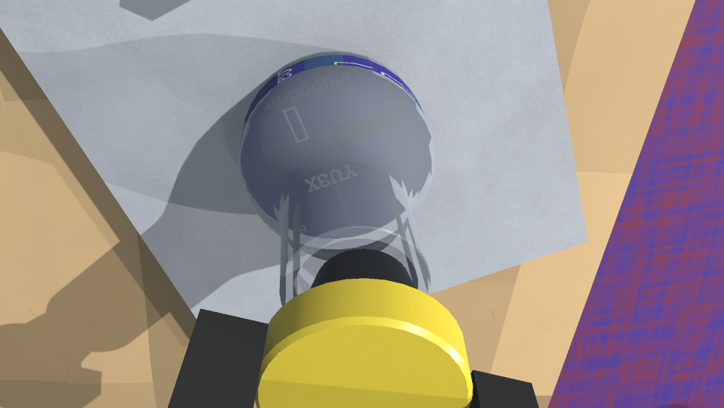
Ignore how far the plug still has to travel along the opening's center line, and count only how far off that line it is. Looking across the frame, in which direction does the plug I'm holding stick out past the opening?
To the right.
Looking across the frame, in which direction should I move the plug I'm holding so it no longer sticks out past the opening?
To the left.
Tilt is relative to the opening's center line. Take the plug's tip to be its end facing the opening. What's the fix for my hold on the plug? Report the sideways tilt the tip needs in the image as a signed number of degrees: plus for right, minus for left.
-6°
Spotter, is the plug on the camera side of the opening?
Yes
